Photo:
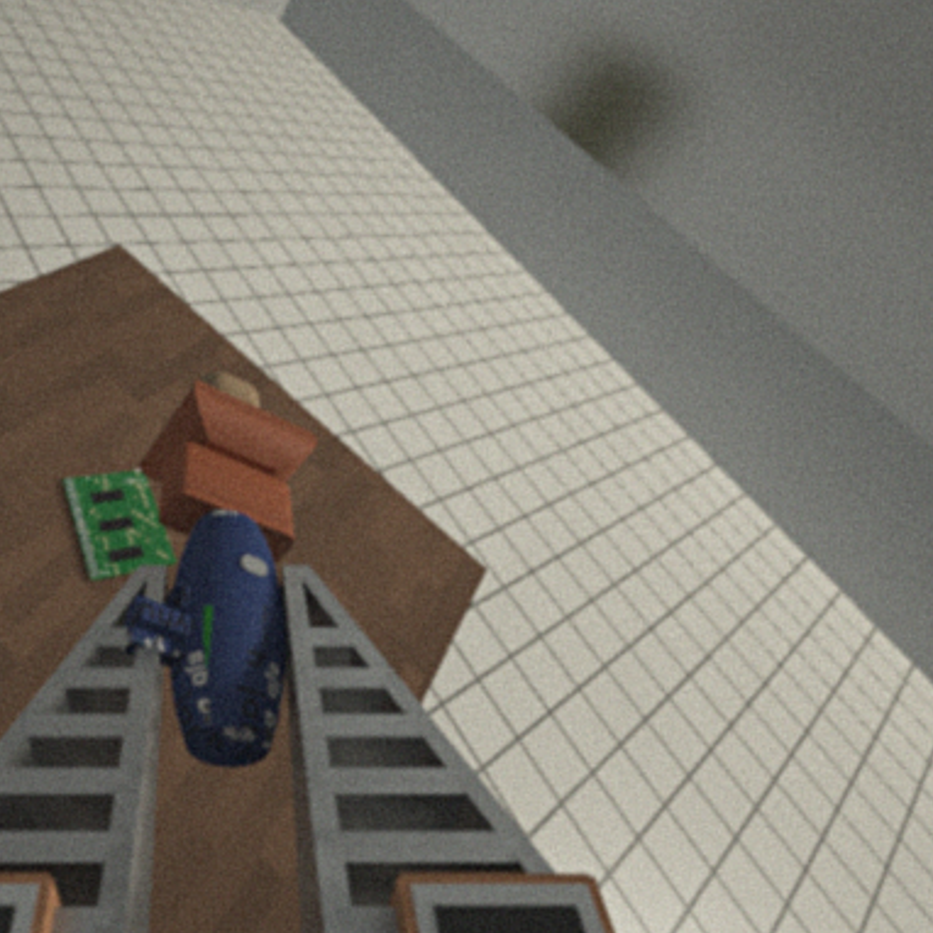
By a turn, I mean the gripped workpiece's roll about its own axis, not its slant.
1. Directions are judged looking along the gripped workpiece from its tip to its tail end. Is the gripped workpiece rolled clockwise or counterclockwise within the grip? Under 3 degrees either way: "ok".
Counterclockwise
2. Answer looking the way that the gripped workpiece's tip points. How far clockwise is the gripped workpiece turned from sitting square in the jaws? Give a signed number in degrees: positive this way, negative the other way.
29.9
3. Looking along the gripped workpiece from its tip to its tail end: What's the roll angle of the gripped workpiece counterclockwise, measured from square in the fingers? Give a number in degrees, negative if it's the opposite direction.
29.9
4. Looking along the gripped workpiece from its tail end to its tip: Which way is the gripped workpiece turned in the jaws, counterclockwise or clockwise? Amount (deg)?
Clockwise, 29.9 degrees
